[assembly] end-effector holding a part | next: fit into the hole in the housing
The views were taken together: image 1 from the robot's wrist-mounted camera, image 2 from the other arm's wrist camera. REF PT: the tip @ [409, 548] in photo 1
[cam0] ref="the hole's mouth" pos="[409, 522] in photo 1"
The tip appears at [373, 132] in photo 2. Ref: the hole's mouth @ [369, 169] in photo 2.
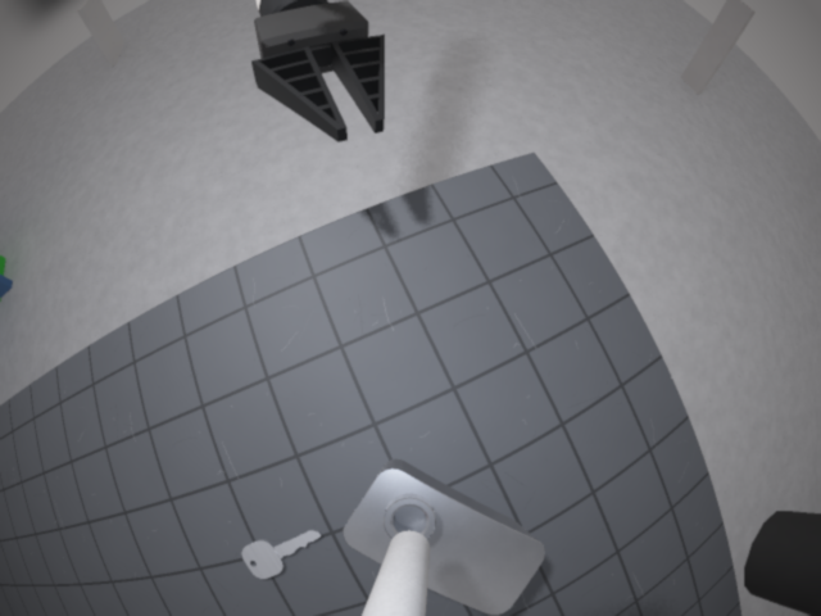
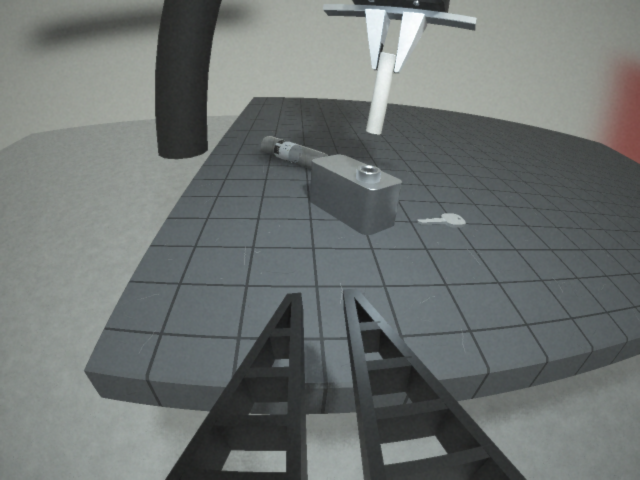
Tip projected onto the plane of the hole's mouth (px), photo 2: [369, 168]
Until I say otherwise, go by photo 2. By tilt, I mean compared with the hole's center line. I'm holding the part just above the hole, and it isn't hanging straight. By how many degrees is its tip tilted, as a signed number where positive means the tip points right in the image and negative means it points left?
-5°
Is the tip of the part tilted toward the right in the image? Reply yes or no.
no
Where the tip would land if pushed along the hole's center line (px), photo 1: [409, 522]
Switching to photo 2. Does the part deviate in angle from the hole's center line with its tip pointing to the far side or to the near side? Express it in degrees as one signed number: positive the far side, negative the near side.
-1
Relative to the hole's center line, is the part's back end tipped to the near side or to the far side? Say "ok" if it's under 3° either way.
ok
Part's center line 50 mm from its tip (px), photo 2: [385, 69]
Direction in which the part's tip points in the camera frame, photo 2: [-0.14, 0.85, 0.51]
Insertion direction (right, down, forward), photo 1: [0.00, 0.31, 0.95]
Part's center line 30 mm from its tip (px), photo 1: [399, 594]
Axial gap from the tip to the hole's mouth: 31 mm
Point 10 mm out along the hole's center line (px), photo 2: [370, 157]
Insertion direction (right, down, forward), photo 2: [-0.06, 0.85, 0.52]
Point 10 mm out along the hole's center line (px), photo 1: [409, 529]
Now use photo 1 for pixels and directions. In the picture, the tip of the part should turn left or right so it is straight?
left
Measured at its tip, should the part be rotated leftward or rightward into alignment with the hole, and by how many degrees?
Leftward, 4°
